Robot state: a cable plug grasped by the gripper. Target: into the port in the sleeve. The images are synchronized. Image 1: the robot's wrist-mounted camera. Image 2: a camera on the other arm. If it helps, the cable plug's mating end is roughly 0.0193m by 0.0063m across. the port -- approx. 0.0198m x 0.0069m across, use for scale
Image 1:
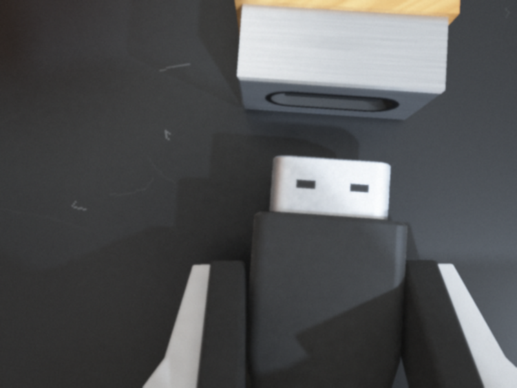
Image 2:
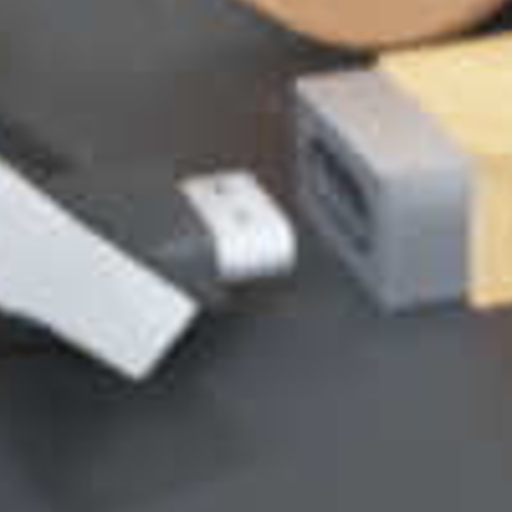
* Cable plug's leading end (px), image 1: [331, 161]
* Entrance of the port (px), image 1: [331, 102]
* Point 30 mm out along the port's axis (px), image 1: [319, 286]
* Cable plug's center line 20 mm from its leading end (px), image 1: [323, 282]
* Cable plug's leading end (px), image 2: [266, 221]
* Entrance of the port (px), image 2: [339, 192]
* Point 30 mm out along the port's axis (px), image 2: [97, 233]
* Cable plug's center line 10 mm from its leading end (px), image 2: [186, 235]
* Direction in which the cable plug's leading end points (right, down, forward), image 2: [0.93, -0.21, 0.29]
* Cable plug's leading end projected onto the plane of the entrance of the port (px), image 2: [341, 208]
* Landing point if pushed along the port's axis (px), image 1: [334, 105]
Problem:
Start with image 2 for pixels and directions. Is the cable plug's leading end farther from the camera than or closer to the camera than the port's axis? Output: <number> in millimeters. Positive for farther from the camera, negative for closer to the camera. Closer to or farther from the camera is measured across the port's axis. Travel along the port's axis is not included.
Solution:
0
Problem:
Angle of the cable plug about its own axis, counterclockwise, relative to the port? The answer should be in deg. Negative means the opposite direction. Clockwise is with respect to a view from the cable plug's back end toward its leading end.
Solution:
0
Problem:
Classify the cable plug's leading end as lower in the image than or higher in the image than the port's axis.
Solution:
Lower
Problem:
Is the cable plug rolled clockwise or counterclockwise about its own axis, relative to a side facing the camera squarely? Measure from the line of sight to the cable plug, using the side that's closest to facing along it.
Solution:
Clockwise
